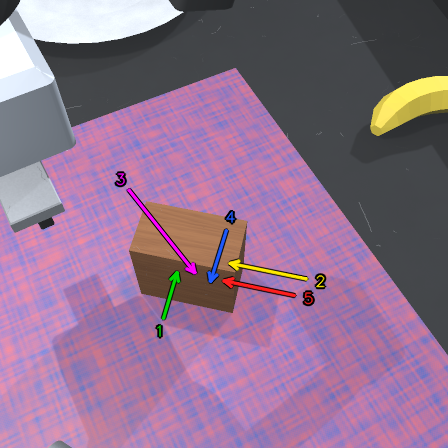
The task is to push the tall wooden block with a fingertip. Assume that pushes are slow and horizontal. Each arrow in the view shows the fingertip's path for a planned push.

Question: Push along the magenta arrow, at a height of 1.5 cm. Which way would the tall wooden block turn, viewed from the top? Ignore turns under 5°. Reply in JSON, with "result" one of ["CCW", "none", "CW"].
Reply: {"result": "CCW"}
